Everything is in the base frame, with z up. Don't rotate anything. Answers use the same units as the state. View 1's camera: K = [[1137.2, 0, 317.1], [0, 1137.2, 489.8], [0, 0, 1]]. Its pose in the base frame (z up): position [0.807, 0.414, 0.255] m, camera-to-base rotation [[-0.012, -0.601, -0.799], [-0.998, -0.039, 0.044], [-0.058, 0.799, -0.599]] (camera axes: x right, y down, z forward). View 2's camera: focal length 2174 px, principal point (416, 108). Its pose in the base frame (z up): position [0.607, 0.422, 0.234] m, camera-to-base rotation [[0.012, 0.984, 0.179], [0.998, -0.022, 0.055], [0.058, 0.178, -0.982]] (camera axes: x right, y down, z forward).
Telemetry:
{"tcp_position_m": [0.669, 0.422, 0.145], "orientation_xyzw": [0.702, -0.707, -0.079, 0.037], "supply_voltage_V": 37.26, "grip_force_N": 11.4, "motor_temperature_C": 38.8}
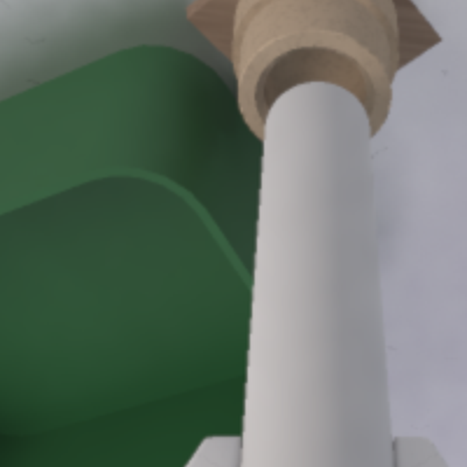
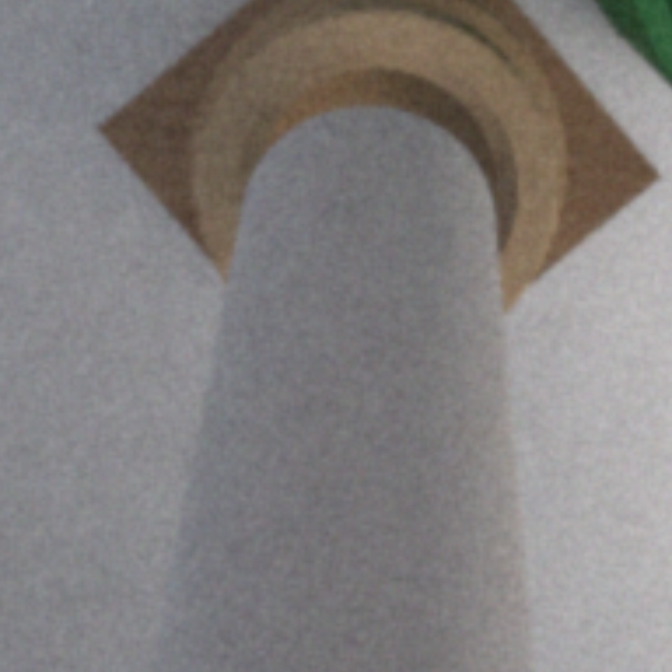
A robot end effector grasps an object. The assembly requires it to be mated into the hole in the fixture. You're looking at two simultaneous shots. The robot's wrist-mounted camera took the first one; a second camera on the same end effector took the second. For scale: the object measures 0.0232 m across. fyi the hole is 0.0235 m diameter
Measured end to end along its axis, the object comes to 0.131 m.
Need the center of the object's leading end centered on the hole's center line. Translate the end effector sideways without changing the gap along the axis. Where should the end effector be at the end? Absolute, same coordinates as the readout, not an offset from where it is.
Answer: [0.668, 0.423, 0.145]
